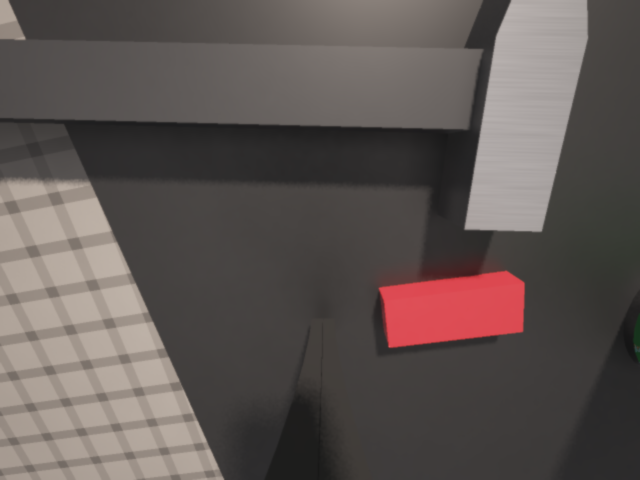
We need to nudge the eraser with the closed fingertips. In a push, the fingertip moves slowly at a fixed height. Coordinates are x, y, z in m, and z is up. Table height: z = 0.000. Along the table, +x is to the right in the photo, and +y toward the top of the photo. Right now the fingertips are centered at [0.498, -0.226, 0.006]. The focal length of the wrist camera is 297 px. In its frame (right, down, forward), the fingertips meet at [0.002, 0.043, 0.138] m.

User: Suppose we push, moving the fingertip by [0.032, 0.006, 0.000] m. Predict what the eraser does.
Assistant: It slides along with almost no turn.
